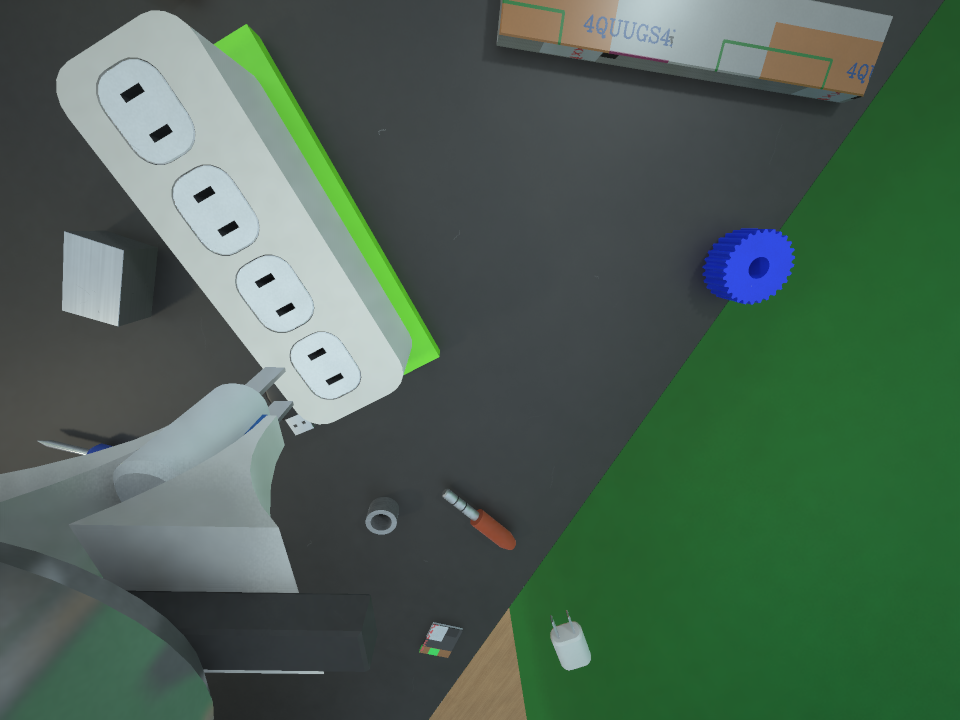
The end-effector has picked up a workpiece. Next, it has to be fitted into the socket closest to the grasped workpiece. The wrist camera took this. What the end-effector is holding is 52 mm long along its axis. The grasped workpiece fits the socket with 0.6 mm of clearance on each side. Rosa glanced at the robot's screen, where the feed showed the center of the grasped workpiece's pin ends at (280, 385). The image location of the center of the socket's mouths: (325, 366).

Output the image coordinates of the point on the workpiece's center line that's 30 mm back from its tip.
(224, 444)

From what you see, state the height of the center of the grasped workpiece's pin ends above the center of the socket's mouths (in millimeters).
33.5 mm

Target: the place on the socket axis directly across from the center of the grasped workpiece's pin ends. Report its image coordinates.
(295, 401)

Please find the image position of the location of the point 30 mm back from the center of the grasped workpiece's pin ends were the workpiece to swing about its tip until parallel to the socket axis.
(230, 433)

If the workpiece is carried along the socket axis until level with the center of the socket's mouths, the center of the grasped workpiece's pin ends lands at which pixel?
(314, 353)

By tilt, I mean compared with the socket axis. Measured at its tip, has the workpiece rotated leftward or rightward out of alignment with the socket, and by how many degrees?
Rightward, 5°

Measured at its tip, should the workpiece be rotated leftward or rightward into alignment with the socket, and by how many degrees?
Leftward, 5°

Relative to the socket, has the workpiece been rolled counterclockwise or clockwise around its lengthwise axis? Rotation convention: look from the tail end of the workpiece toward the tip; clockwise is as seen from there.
clockwise

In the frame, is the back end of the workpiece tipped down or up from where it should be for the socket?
down

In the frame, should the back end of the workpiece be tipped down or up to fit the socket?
up

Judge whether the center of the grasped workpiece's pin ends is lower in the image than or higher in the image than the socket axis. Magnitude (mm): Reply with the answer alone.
higher, 5.9 mm

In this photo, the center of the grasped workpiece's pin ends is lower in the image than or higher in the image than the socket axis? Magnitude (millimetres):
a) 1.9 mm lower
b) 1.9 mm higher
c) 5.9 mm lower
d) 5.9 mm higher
d
